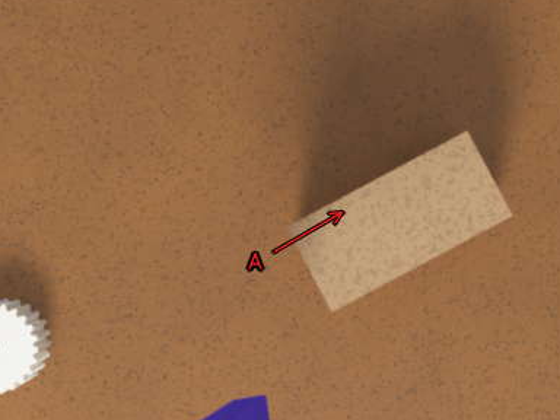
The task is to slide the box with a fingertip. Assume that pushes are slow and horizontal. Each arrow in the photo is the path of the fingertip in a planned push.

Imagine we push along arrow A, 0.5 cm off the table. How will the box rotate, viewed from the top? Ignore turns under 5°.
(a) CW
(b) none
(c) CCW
a
